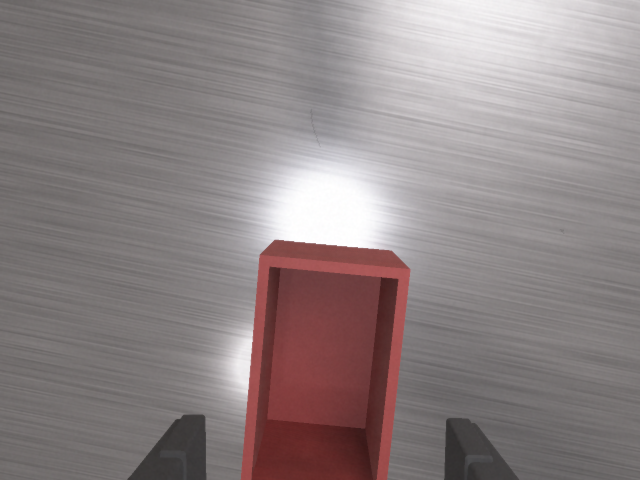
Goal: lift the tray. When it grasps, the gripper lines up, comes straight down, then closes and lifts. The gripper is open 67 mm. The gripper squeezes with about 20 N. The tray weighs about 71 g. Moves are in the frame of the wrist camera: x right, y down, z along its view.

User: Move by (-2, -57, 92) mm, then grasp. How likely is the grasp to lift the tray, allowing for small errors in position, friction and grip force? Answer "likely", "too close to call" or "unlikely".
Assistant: too close to call

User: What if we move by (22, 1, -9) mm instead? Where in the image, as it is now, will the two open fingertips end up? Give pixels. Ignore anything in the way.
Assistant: (283, 472) and (536, 476)

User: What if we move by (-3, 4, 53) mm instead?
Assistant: (227, 411) and (404, 413)
